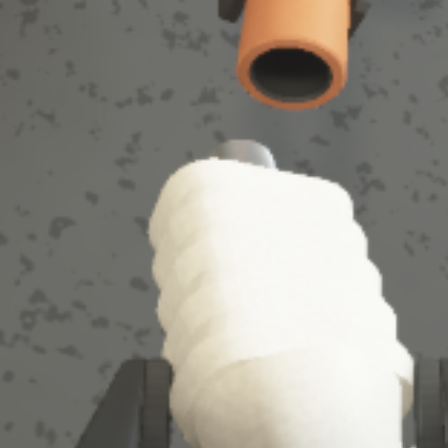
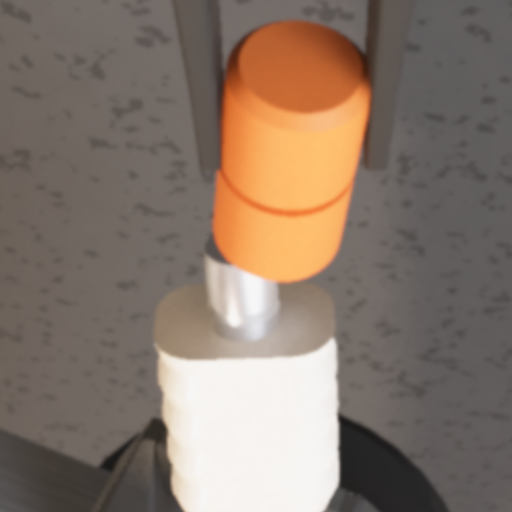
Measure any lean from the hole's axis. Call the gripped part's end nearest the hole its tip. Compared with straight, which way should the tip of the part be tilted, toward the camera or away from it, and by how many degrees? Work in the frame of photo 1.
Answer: Toward the camera, 18°

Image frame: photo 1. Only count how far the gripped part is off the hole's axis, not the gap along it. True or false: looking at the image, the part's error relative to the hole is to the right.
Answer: False

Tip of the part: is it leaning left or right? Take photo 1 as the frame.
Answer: Left.

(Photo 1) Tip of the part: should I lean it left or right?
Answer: Right.

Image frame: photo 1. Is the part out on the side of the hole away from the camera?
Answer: Yes

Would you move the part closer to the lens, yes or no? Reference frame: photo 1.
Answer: Yes

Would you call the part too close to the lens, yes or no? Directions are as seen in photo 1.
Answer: No
